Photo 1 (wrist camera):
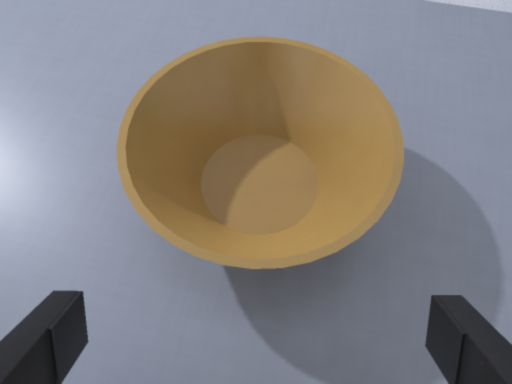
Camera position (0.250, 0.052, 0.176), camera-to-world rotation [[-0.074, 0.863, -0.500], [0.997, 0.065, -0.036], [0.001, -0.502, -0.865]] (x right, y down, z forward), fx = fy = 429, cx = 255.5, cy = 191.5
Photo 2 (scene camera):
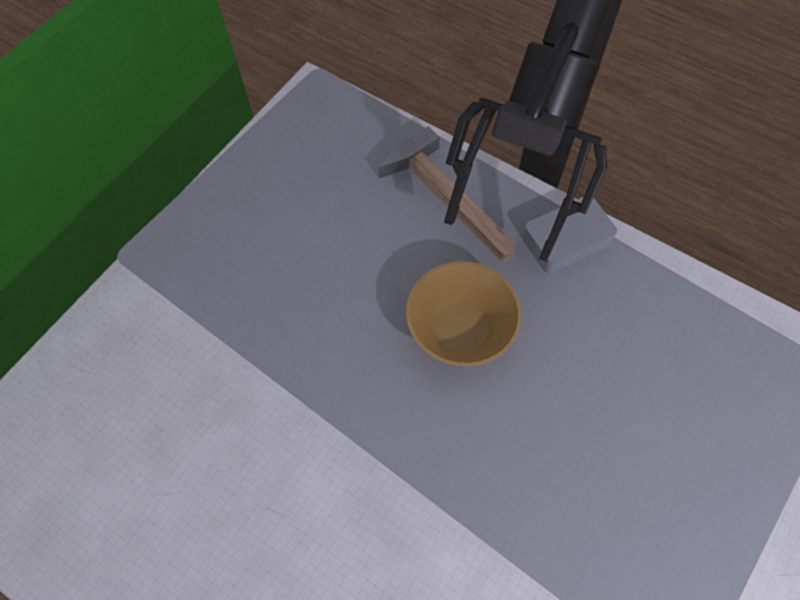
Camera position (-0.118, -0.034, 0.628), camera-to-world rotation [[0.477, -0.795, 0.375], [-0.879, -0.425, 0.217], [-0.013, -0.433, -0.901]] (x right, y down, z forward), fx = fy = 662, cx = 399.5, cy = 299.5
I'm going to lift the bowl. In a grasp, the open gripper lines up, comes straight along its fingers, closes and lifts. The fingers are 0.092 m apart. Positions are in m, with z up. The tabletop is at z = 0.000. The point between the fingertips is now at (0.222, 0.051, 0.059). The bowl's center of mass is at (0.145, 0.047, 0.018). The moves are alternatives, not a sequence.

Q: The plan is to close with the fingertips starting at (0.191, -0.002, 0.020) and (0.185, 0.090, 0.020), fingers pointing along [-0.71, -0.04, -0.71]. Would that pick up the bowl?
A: No

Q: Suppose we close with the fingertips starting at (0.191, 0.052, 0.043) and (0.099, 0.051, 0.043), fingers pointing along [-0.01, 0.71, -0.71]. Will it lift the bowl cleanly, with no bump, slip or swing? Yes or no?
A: No
